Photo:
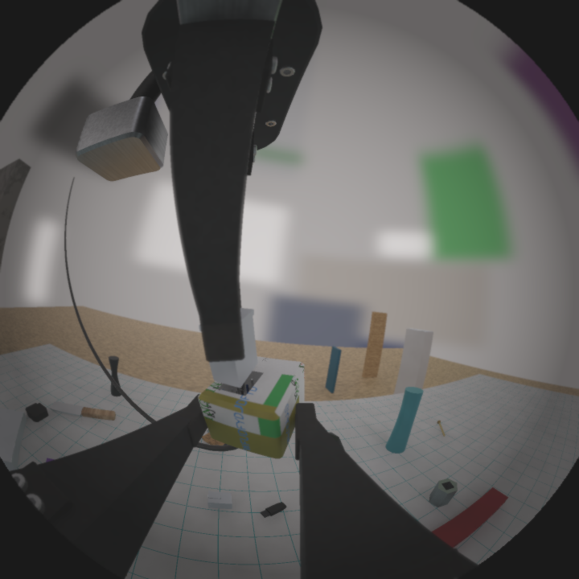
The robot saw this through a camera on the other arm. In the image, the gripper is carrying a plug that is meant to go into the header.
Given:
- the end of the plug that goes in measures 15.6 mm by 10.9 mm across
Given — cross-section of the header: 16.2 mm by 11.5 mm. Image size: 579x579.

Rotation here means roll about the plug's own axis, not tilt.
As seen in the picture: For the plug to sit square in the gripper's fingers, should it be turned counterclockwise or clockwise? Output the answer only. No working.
Counterclockwise

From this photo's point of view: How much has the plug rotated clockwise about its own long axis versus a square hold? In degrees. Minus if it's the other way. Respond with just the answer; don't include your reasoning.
+29

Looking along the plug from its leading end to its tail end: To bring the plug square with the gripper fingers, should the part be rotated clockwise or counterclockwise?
Clockwise
